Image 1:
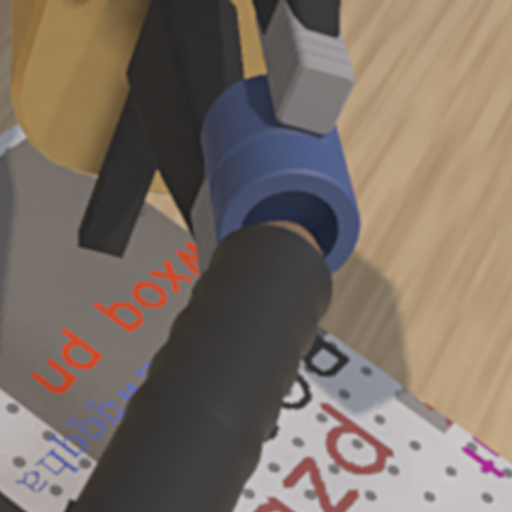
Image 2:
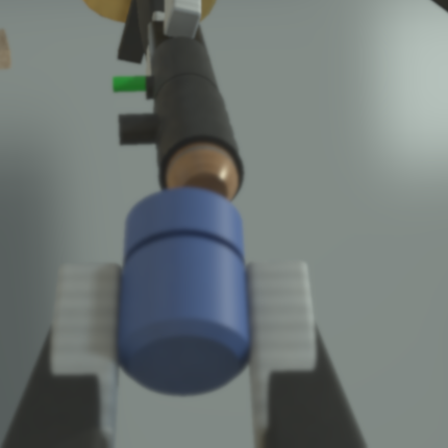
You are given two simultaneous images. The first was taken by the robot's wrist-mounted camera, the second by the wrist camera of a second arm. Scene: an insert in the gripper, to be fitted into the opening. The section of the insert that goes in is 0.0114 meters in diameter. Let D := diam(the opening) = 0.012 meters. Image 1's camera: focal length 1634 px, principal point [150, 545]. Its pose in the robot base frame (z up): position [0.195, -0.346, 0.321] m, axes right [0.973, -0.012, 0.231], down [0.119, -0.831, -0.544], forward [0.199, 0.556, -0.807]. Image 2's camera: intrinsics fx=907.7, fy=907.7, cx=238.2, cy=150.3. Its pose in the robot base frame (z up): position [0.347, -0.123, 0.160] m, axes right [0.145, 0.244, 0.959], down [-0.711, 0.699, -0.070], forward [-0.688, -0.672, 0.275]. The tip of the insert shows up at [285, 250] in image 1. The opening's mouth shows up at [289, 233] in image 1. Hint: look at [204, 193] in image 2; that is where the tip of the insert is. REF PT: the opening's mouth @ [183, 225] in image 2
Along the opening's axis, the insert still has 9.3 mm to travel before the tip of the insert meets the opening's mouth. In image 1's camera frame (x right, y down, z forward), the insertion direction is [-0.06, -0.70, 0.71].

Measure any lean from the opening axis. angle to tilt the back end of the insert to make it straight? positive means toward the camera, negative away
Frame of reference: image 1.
-9°
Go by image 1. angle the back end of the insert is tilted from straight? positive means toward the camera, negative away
+9°
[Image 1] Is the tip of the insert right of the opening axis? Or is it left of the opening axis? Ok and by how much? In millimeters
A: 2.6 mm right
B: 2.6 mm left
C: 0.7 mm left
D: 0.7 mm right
C
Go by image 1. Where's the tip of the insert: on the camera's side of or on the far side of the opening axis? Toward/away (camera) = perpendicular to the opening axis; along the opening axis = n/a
camera's side
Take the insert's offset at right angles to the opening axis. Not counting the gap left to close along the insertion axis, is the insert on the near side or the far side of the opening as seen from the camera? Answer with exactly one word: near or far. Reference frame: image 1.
near
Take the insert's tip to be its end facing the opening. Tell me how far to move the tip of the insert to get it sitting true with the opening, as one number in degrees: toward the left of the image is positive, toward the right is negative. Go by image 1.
20°
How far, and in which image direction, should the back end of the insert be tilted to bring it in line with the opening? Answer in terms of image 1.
20° to the right
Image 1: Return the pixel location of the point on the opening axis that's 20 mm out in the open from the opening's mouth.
[310, 336]
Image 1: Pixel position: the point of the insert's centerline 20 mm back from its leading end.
[238, 344]
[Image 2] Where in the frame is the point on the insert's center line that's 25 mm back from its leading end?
[193, 134]
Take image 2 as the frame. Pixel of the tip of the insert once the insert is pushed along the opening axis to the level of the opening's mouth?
[205, 238]
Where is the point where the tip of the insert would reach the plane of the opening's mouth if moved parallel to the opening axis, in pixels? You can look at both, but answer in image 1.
[276, 204]
